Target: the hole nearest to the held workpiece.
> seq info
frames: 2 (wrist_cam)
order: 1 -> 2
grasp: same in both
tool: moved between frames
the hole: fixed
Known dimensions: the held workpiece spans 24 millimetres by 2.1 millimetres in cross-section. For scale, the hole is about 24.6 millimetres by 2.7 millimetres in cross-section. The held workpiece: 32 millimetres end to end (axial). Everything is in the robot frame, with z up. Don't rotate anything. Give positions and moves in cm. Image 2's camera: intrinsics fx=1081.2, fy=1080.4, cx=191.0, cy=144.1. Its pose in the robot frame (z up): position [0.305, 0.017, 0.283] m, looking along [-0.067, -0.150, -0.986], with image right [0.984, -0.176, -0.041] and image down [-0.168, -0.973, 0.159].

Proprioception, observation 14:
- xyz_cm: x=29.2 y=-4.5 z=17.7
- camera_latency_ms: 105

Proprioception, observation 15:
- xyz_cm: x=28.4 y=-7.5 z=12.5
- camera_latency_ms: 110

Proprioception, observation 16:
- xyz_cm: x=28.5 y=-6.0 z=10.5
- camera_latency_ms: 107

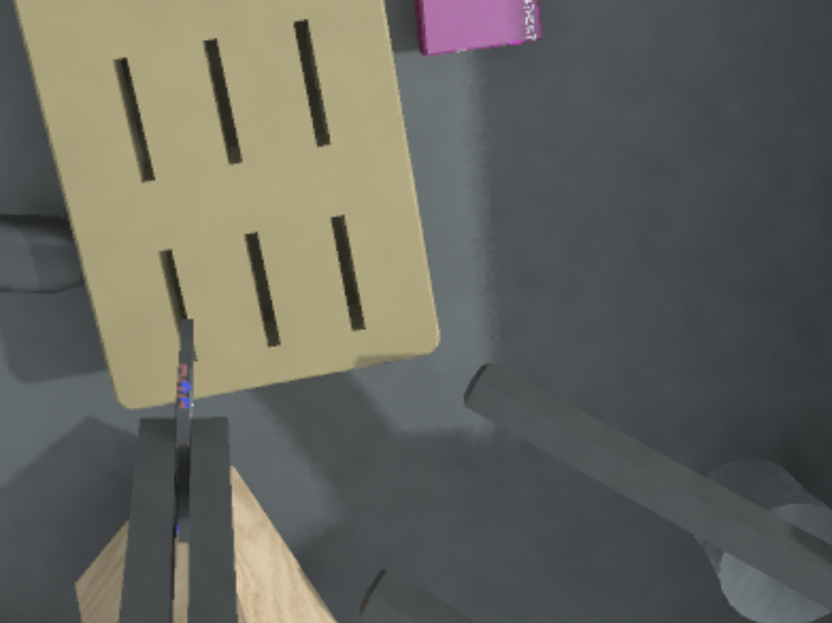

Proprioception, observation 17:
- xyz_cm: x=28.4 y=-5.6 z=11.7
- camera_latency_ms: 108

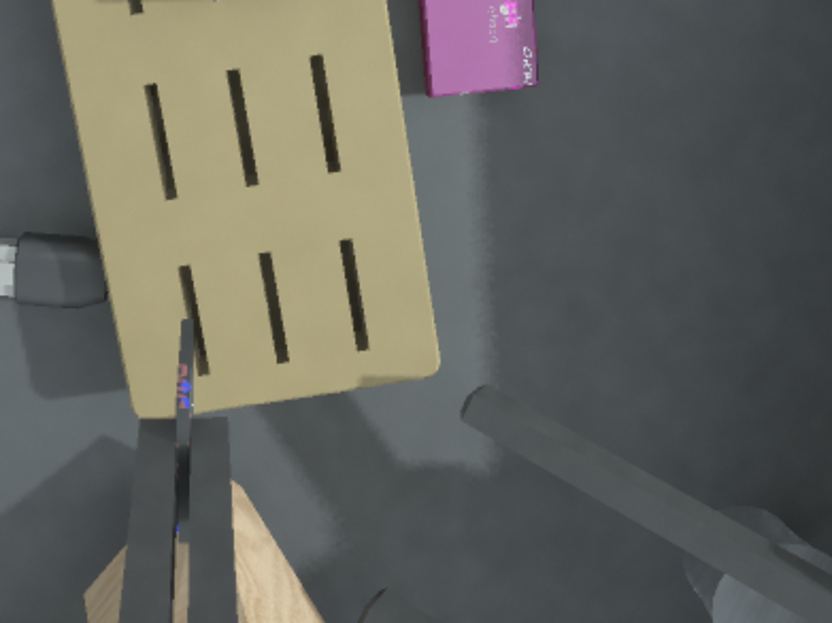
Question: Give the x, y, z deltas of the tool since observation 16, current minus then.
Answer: x=-0.1 y=0.4 z=1.2

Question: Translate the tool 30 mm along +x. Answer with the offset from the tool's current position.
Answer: x=3.0 y=0.0 z=0.0
